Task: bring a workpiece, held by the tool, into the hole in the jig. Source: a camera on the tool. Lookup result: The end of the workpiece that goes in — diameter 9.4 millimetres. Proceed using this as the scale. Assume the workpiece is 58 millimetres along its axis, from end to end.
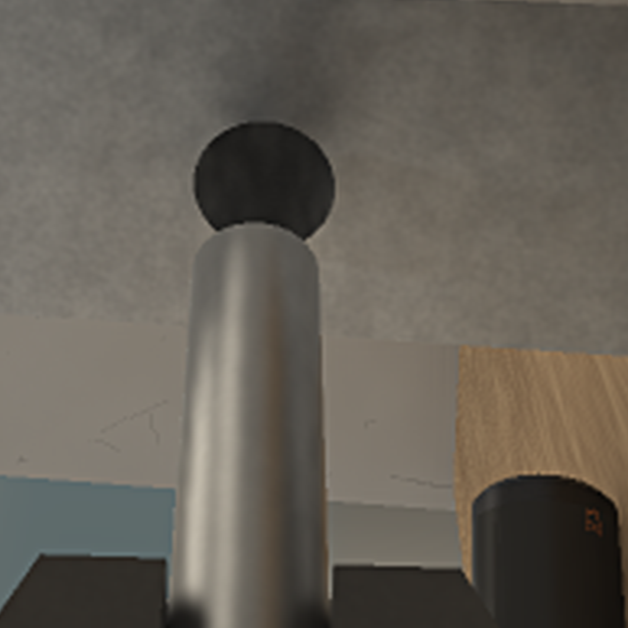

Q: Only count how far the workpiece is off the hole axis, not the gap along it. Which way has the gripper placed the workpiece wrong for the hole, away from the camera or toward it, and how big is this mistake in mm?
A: Away from the camera, 2 mm.
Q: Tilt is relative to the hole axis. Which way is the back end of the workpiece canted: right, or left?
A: It's canted right.
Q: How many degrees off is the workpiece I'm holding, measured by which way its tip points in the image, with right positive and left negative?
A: -5°
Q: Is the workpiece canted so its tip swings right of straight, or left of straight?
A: Left
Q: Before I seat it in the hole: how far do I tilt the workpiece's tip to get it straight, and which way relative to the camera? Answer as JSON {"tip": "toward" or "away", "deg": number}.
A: {"tip": "away", "deg": 9}
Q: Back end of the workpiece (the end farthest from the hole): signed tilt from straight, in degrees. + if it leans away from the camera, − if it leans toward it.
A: 9°
